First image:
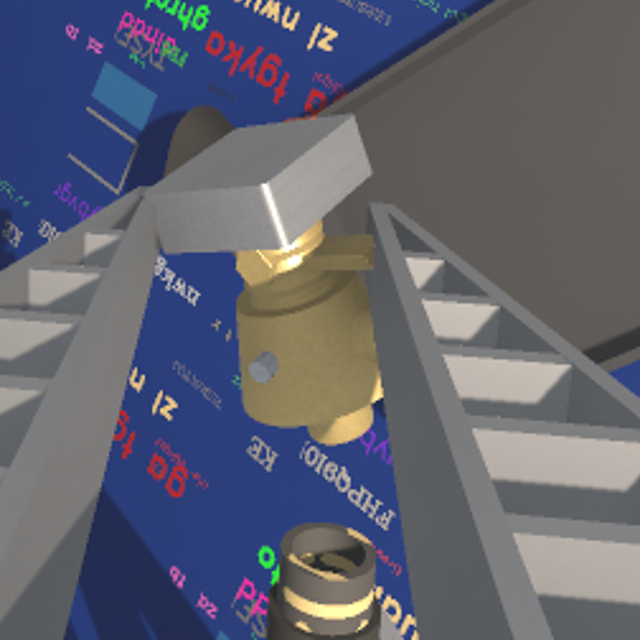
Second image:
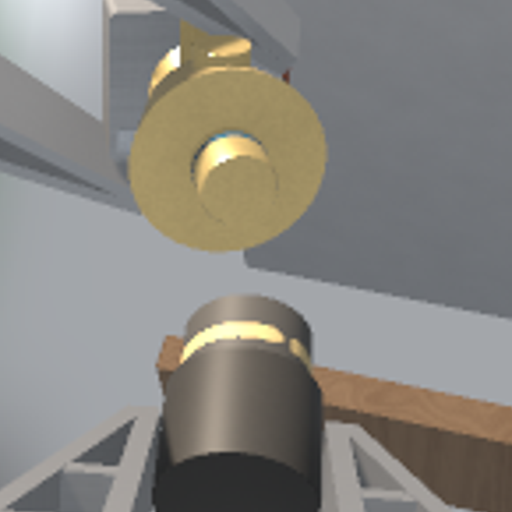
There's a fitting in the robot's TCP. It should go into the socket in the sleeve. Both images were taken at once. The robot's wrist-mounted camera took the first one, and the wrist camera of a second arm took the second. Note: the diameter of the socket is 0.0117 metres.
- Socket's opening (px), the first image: (328, 550)
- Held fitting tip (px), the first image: (342, 425)
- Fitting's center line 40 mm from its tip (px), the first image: (259, 185)
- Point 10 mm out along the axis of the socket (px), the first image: (332, 492)
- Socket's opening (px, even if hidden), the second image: (248, 338)
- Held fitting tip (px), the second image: (239, 190)
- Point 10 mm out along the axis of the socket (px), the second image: (253, 278)
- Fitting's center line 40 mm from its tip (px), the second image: (191, 75)
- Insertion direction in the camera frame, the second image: [-0.08, 0.68, -0.72]
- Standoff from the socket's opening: 23.1 mm
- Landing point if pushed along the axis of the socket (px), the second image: (227, 323)
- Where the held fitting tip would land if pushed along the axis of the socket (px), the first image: (331, 563)
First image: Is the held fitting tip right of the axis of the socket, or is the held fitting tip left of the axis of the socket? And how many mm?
Right, 0.7 mm
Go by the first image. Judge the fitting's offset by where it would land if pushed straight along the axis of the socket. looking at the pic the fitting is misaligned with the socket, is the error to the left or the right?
to the right
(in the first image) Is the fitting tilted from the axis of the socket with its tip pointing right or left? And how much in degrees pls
Right, 21 degrees
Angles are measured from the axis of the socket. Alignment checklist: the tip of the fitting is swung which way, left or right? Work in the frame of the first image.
right
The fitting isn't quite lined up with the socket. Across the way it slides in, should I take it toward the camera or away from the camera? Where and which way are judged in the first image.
away
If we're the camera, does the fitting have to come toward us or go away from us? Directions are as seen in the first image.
away from us
